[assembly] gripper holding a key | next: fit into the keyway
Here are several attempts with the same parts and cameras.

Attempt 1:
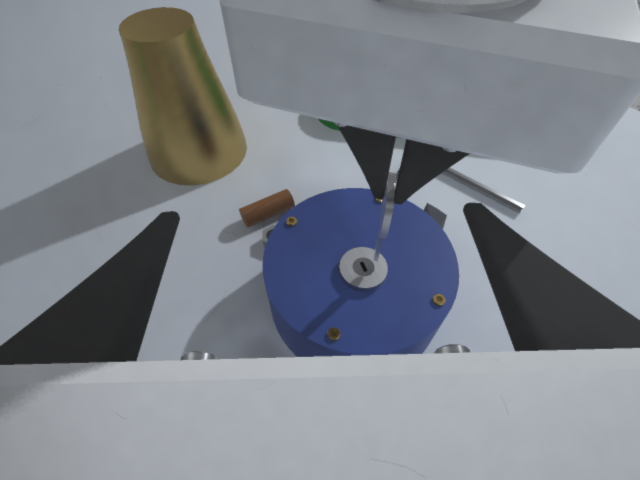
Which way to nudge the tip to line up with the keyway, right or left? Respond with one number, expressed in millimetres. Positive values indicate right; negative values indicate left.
-5.6

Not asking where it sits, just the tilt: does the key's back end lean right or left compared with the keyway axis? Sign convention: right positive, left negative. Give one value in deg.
0

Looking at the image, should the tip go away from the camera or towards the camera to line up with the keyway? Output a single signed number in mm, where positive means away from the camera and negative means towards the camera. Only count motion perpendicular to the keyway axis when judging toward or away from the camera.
-1.8

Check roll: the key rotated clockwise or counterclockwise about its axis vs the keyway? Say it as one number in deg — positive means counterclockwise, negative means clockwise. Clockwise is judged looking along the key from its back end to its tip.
-27

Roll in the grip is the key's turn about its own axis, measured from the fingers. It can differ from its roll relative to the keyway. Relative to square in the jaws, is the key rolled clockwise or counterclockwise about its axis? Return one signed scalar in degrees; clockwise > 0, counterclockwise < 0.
-13

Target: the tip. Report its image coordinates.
[375, 259]

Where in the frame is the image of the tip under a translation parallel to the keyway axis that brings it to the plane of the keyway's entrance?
[373, 266]

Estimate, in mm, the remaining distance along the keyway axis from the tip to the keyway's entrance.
7.2 mm

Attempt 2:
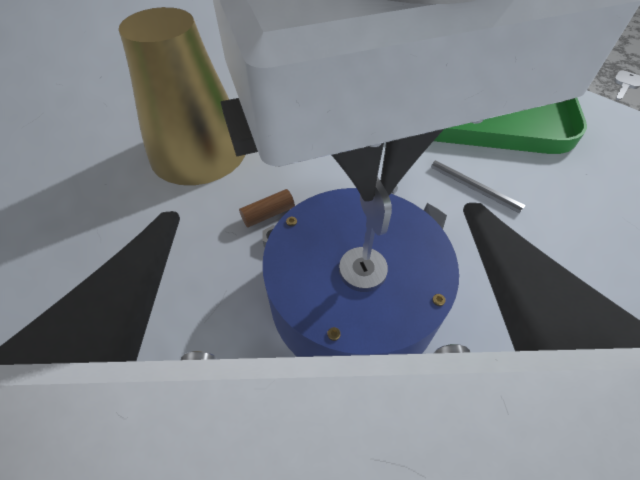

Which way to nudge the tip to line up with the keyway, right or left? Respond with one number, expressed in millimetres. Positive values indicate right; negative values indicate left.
0.0

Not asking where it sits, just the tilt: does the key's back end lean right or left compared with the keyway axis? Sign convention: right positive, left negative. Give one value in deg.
0

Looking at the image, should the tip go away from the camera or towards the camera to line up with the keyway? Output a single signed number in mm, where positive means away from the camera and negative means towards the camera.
0.0

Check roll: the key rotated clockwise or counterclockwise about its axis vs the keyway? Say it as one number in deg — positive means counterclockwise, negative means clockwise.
0

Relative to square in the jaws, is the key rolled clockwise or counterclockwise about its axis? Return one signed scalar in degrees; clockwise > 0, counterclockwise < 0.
0

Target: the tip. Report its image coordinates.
[365, 257]

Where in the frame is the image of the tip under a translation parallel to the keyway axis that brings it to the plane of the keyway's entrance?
[363, 266]

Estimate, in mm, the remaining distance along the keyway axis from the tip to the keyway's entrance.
9.3 mm
